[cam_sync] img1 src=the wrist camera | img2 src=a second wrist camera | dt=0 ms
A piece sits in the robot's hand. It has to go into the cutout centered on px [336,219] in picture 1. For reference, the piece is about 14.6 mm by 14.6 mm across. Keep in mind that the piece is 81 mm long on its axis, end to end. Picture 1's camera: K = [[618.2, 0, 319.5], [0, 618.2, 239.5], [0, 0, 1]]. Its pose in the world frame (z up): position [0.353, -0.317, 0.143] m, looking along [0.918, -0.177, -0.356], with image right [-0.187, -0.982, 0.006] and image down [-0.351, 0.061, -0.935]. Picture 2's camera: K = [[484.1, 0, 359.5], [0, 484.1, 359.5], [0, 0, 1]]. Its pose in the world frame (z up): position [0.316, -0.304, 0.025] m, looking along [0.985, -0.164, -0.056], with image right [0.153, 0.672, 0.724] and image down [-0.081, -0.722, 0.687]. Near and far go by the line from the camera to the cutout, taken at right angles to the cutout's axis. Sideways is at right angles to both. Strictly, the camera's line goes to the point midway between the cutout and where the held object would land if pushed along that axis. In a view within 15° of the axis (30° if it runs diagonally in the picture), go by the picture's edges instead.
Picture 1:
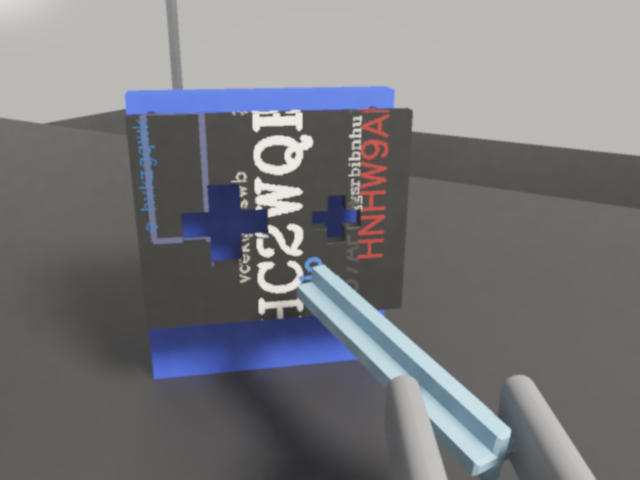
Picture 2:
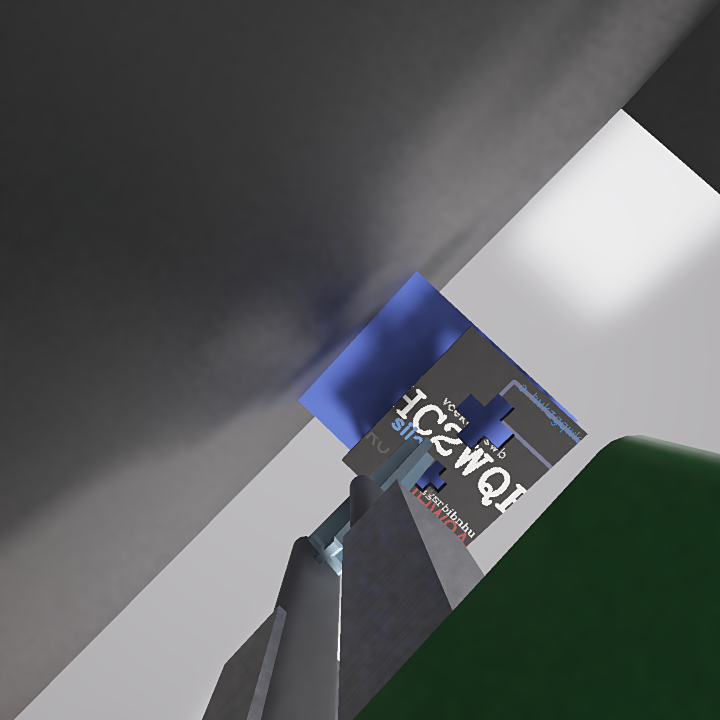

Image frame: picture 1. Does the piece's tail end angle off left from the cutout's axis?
No
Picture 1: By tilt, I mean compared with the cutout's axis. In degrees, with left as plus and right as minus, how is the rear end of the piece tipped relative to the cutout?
-14°
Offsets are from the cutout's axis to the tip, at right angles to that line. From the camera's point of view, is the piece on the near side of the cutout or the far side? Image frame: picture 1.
The far side.
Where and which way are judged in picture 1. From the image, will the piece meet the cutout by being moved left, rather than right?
No
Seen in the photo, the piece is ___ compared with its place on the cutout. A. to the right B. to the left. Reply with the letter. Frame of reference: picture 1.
B
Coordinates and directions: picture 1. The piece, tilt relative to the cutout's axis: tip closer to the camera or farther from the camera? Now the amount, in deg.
Closer, 16 deg
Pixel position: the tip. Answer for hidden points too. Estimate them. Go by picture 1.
(315, 284)
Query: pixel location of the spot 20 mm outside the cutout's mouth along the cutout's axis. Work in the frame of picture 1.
(350, 240)
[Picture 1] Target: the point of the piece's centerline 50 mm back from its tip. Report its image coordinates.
(413, 377)
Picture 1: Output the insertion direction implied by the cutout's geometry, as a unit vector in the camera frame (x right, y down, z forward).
[-0.19, -0.35, 0.92]
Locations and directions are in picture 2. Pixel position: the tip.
(420, 449)
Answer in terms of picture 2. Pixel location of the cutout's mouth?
(429, 476)
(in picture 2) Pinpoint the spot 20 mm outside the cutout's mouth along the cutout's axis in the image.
(429, 490)
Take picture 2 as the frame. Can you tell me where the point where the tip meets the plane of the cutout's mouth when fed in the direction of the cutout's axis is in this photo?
(421, 439)
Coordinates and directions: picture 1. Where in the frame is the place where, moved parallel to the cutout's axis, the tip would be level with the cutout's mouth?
(306, 263)
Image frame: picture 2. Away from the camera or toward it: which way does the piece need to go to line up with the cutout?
away
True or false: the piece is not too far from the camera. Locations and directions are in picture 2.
True
